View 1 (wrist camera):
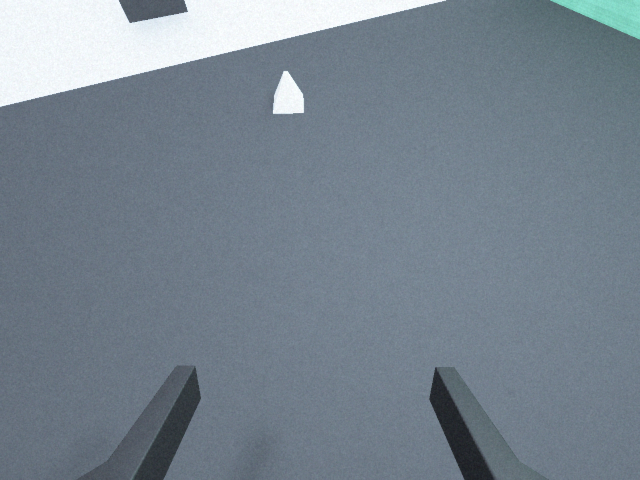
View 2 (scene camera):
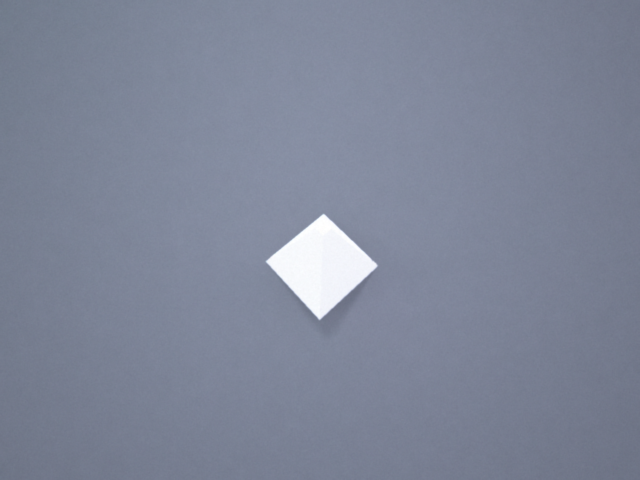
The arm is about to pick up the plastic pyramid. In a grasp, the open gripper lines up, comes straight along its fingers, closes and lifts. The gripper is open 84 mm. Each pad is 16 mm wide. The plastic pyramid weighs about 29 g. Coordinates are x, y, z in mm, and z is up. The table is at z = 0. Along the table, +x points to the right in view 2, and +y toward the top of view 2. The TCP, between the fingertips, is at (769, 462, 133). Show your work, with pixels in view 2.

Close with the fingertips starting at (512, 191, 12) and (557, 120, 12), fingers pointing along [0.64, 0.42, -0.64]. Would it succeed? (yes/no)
Open fingertips: (319, 253) and (421, 400)
Their height above the table: 12 mm
Way in: a finger hits the plastic pyramid at (297, 240).
Answer: no
